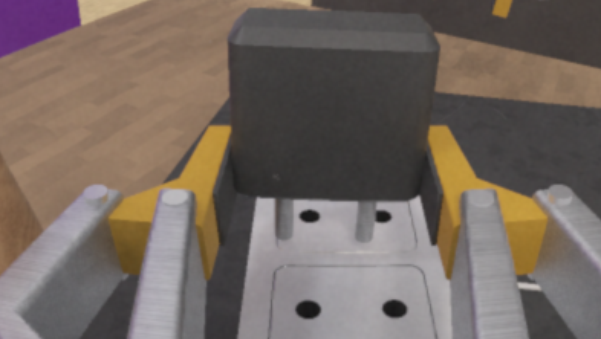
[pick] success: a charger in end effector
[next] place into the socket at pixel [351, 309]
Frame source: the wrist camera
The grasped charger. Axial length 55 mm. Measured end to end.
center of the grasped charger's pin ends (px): (323, 237)
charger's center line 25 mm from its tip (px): (328, 151)
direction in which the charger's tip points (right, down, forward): [-0.04, 0.93, 0.37]
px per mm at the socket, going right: 4.6
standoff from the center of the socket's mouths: 5 mm
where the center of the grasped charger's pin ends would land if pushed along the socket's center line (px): (323, 253)
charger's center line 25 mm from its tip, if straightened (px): (326, 151)
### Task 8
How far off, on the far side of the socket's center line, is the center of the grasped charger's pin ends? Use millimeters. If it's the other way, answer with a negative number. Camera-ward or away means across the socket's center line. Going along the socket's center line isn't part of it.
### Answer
18
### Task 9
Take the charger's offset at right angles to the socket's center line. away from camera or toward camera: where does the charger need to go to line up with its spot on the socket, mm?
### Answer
toward camera, 18 mm
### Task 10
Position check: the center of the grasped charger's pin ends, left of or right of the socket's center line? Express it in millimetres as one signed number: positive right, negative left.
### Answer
-7
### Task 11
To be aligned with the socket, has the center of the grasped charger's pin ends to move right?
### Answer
yes
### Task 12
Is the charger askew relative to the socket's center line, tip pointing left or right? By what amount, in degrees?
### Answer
1 degree left
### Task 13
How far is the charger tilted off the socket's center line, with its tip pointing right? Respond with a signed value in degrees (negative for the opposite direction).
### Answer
-1
